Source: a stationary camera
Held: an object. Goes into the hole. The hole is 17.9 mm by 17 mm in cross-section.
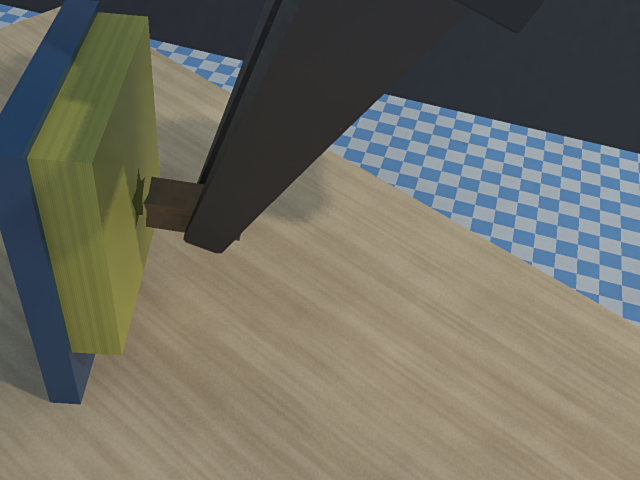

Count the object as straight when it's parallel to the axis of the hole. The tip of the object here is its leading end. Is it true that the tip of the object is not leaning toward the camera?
Yes
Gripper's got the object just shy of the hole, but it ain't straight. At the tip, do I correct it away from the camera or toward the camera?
Toward
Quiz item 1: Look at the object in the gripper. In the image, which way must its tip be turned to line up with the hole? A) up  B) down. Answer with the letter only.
B
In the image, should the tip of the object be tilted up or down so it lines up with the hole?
down
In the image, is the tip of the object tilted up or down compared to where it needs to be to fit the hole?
up
